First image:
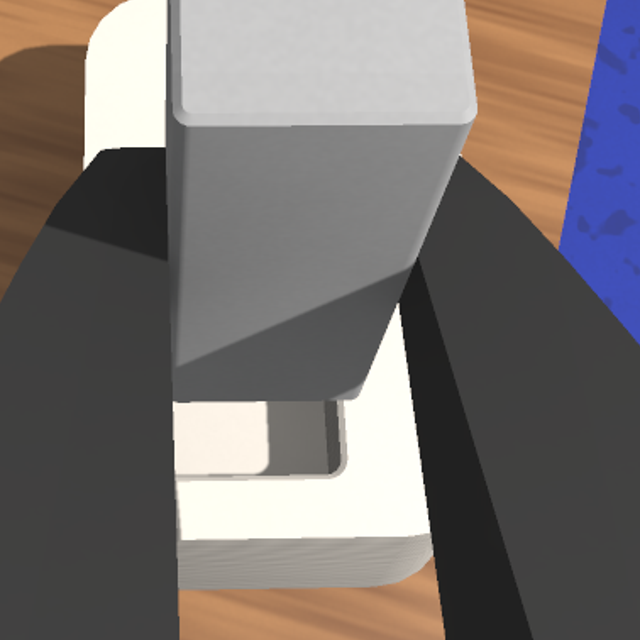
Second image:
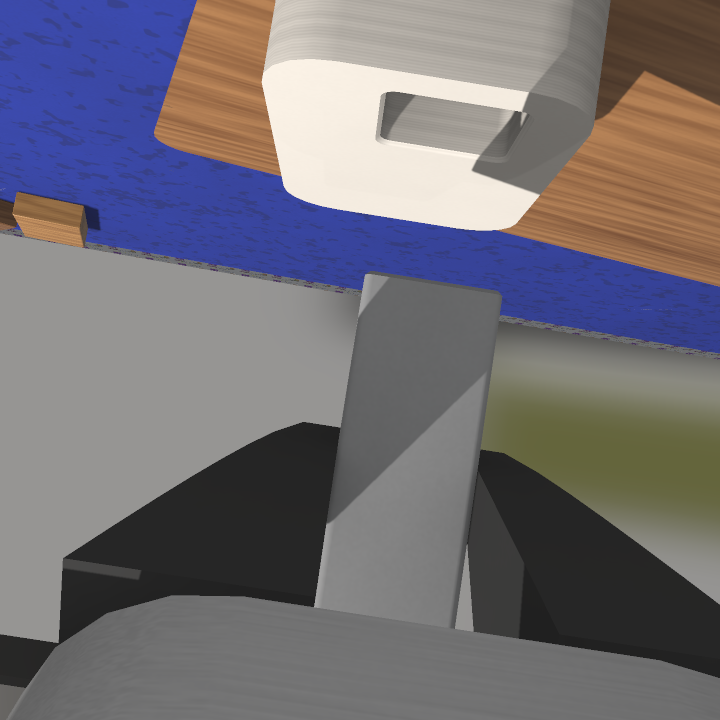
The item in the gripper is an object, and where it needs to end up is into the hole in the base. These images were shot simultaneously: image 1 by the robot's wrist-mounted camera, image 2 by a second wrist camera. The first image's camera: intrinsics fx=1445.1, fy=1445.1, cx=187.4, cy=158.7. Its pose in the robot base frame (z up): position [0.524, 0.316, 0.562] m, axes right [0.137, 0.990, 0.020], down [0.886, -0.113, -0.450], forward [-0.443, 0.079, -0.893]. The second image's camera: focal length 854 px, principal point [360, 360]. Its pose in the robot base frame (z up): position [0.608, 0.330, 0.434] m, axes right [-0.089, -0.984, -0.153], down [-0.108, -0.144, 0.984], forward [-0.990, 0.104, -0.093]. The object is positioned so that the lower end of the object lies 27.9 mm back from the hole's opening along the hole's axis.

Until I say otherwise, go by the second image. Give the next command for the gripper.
It's lined up and straight, so push it straight in.
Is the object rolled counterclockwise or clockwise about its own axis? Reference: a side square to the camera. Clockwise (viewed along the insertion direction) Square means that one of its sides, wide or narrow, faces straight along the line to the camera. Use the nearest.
Clockwise
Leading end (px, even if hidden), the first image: [259, 311]
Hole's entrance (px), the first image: [249, 387]
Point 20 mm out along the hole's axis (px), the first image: [258, 334]
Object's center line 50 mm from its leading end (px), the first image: [299, 95]
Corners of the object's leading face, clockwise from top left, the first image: [169, 230], [342, 229], [354, 396], [171, 398]
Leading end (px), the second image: [427, 291]
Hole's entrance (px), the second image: [449, 130]
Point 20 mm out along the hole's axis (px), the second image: [432, 245]
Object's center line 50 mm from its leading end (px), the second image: [381, 596]
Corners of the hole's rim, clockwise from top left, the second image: [386, 92], [532, 115], [503, 162], [378, 142]
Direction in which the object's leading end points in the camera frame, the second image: [0.15, -0.98, 0.09]
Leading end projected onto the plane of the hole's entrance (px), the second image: [452, 130]
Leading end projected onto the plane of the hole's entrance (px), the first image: [245, 387]
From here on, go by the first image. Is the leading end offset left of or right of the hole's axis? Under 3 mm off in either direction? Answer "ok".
ok
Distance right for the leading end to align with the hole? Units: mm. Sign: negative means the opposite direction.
+0.4
